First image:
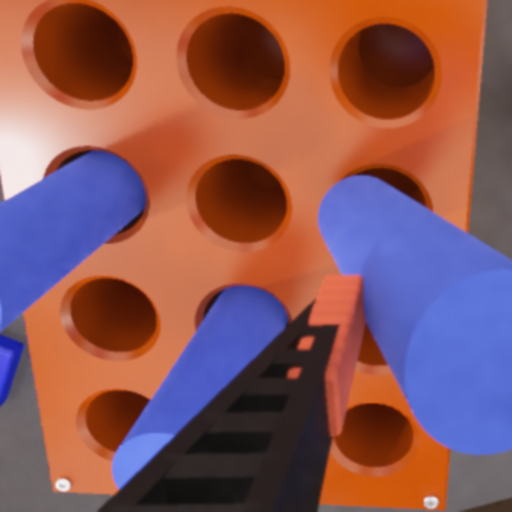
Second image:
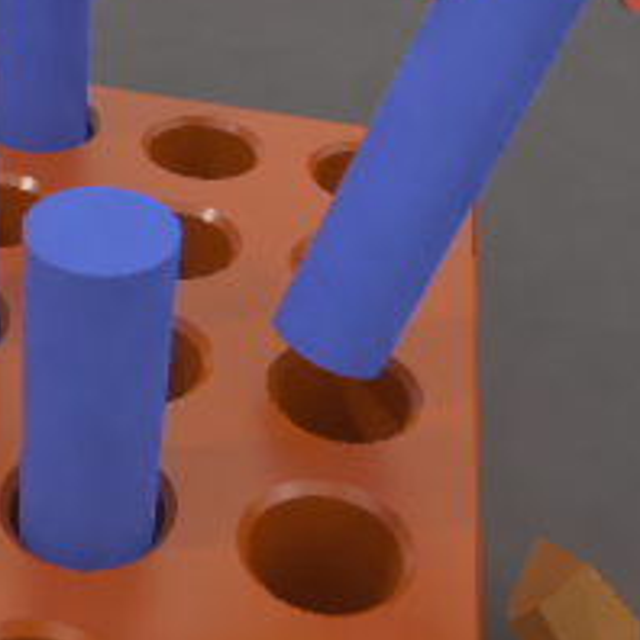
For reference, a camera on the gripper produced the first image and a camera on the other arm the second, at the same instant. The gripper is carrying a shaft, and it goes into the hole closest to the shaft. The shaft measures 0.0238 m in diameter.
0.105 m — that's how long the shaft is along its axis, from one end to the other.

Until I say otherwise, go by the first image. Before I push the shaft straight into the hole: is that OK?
Not yet. Tilt the shaft's back end 13° to the left and 18° further from the camera, pivoting on its tip. Move the shaft 5.5 mm to the right. Then push it straight in.

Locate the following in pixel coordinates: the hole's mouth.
x=380, y=213

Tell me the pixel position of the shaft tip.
x=360, y=216

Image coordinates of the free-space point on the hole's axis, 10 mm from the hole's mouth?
x=377, y=227

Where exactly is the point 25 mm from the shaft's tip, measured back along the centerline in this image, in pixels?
x=376, y=234

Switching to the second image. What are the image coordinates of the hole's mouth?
x=344, y=388

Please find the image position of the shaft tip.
x=326, y=343

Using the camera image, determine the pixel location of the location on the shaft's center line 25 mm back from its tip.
x=383, y=236

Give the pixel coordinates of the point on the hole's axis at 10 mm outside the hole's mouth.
x=352, y=350

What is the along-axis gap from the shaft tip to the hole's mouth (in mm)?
8.8

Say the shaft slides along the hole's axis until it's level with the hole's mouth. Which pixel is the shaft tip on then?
x=320, y=376

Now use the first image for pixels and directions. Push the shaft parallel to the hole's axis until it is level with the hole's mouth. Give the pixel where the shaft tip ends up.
x=364, y=204
